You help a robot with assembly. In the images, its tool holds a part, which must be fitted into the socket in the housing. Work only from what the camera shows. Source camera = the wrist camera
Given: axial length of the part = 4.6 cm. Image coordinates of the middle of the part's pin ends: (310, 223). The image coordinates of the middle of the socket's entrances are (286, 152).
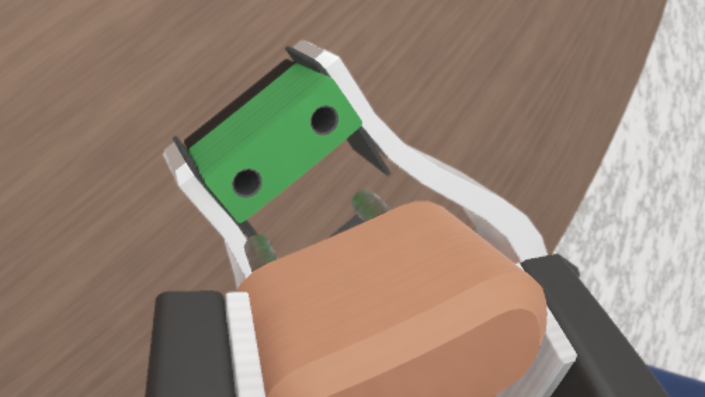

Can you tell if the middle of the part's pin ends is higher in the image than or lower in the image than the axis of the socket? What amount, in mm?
lower, 6.7 mm
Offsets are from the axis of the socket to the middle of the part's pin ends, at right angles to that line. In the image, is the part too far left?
Yes
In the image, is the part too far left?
Yes
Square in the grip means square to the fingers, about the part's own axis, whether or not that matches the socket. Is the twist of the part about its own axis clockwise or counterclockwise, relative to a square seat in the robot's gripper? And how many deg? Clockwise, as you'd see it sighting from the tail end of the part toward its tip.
counterclockwise, 22°
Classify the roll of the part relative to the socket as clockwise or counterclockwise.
clockwise
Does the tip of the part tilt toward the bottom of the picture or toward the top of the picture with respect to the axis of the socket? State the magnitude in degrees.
down, 1°
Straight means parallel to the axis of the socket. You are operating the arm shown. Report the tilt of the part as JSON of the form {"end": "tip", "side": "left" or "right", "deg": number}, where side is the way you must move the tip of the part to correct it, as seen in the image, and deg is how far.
{"end": "tip", "side": "left", "deg": 5}
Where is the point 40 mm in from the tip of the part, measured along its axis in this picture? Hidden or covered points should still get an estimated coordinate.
(402, 362)
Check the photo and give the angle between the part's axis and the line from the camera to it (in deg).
28°
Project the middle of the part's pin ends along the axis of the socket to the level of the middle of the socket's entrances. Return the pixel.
(277, 185)
